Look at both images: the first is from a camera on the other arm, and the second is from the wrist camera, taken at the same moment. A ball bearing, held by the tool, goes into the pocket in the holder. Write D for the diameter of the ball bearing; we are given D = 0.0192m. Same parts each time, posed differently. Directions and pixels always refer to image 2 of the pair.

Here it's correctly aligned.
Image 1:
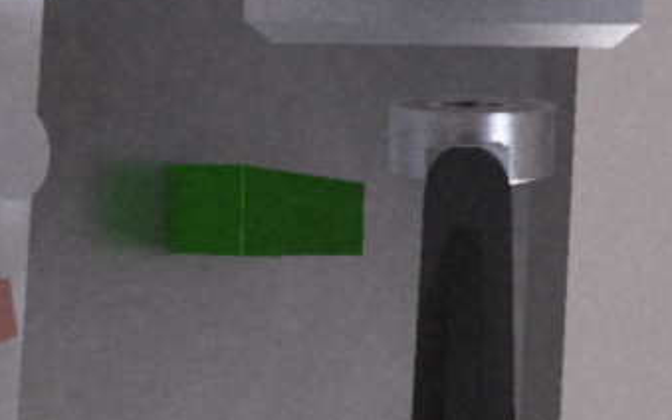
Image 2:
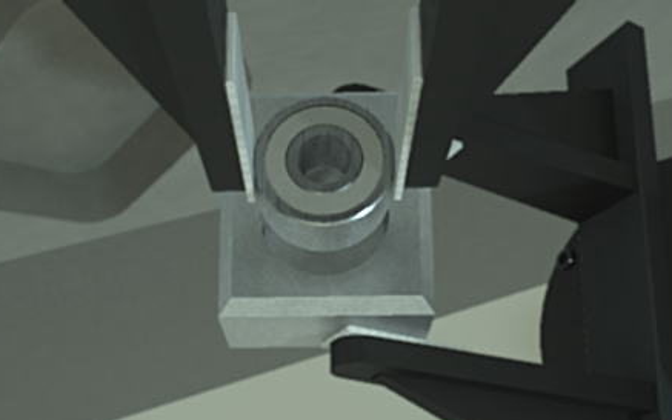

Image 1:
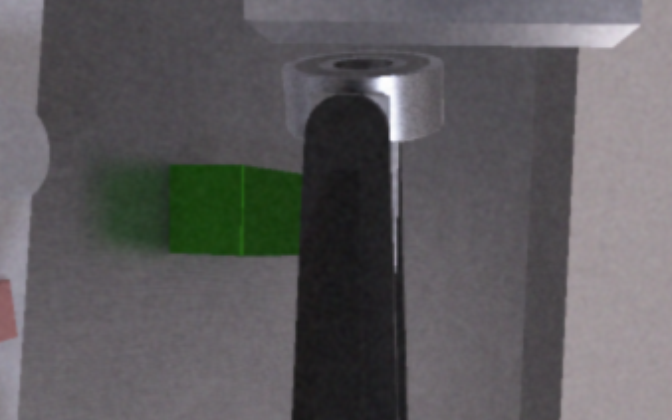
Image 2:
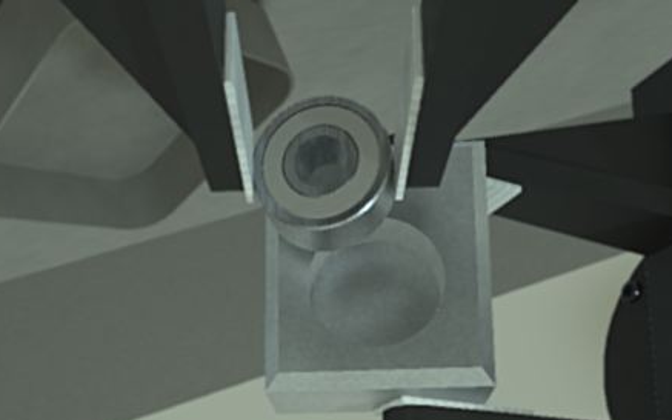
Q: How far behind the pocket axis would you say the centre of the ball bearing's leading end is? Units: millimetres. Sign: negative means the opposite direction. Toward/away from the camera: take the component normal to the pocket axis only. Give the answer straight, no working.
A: 13.3

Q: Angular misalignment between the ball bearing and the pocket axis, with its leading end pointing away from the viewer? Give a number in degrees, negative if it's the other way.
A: 2
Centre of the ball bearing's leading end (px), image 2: (329, 188)

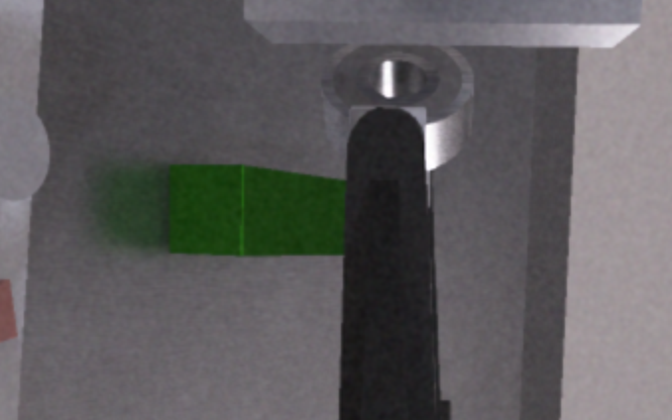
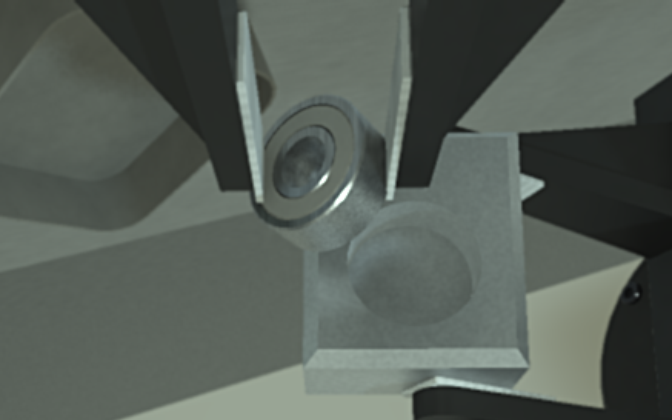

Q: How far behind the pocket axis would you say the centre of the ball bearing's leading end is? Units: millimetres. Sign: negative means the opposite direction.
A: 7.5
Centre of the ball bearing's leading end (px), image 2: (333, 187)

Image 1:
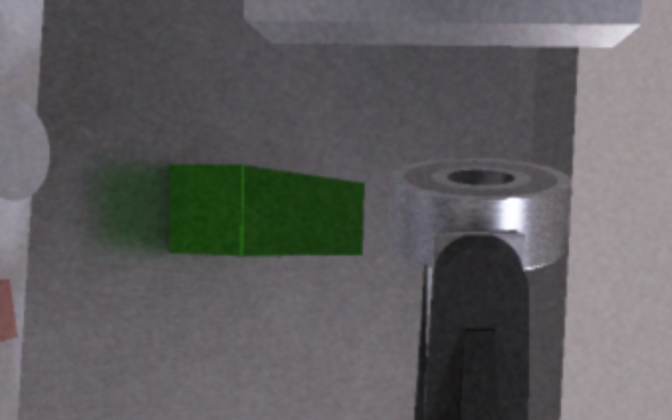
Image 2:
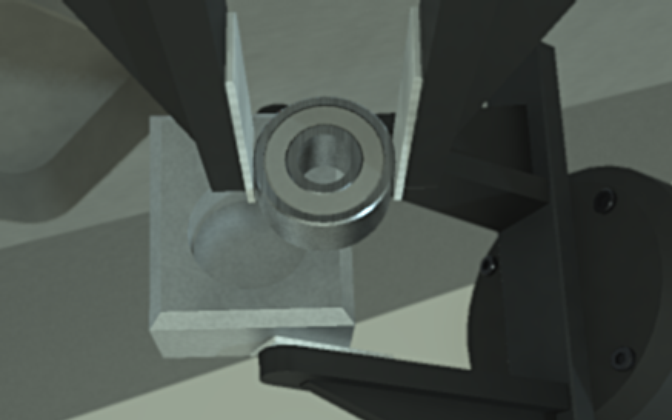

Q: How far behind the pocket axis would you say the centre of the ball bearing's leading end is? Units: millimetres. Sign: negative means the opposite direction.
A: -0.5

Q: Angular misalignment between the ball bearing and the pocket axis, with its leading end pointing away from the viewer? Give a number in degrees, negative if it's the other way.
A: 0
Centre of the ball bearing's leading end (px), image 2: (324, 189)
